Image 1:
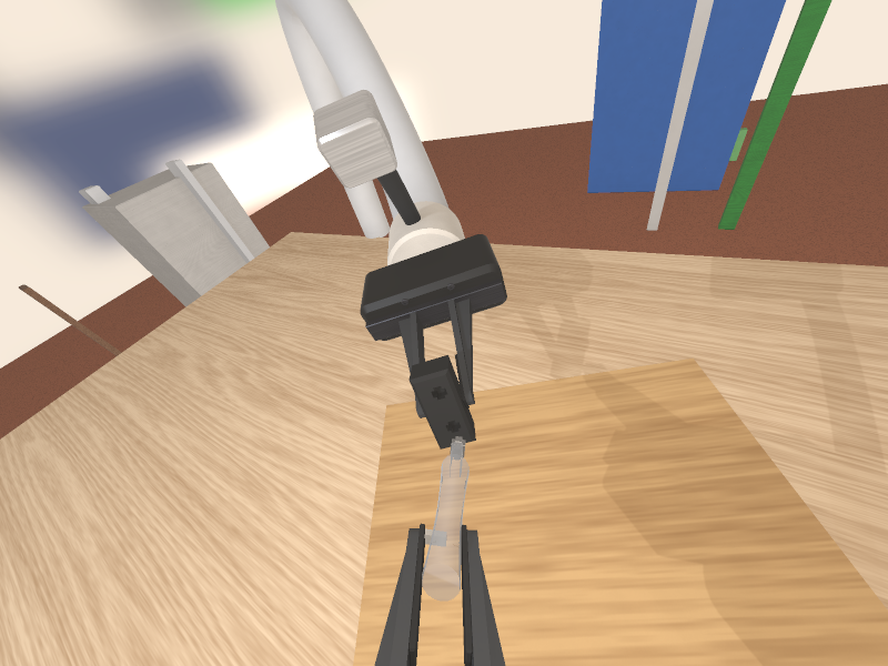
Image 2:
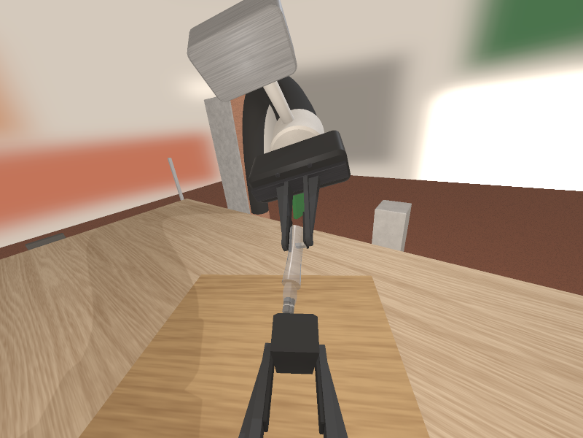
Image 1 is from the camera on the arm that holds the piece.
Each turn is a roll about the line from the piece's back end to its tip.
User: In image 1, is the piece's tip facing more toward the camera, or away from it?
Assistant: away
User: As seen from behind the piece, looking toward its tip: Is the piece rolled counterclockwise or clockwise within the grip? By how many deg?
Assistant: clockwise, 0.2 degrees
